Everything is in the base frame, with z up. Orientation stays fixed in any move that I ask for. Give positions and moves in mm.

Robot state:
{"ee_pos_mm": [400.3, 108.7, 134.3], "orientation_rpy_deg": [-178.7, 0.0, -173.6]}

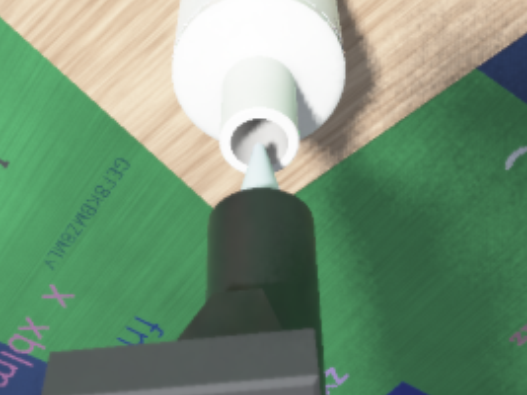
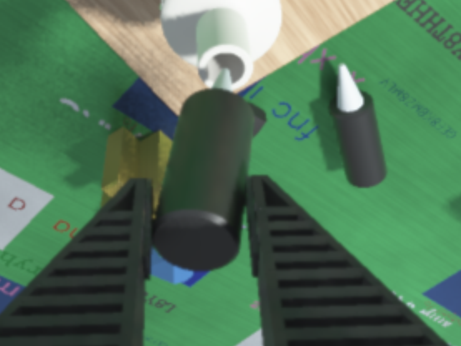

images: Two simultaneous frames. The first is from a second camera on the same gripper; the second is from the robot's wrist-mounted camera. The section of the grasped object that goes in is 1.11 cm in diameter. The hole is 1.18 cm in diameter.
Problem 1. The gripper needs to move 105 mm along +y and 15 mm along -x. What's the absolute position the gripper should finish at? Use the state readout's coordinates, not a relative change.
[385.3, 213.7, 134.3]

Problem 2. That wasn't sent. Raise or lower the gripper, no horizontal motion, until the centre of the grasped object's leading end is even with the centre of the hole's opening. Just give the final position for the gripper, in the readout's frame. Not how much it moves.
[400.3, 108.7, 133.0]
